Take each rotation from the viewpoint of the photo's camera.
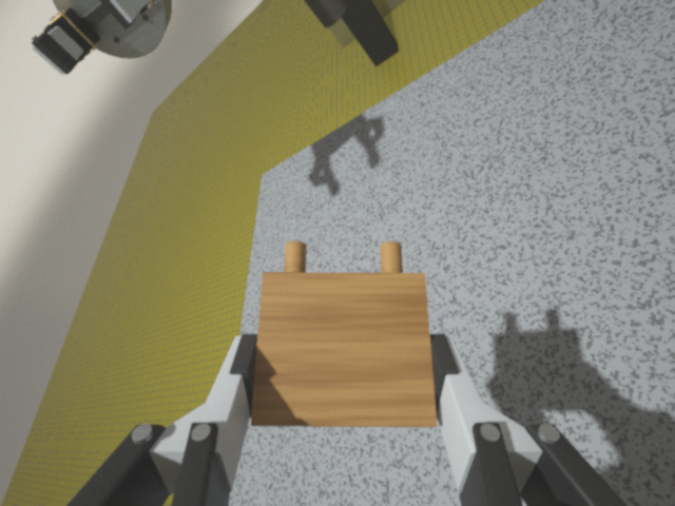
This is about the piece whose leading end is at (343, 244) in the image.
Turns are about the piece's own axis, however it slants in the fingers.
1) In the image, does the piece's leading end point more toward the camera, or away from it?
away
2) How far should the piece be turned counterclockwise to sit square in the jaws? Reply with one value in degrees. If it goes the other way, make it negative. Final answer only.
0
